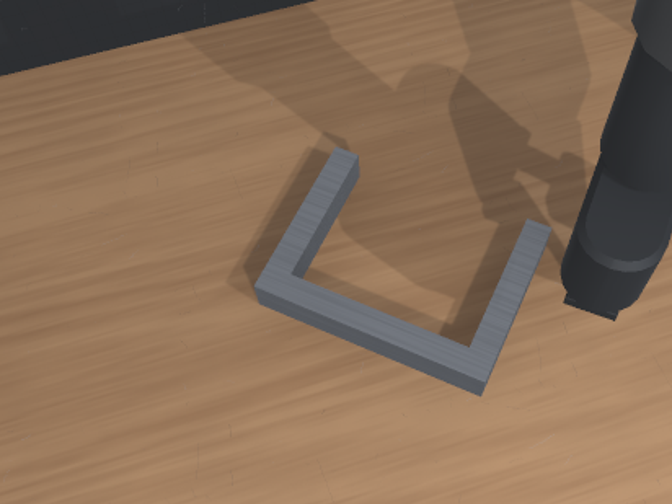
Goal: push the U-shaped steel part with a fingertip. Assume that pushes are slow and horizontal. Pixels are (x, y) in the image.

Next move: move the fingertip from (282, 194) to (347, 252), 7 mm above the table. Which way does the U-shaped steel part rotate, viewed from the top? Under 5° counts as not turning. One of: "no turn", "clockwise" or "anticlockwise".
no turn
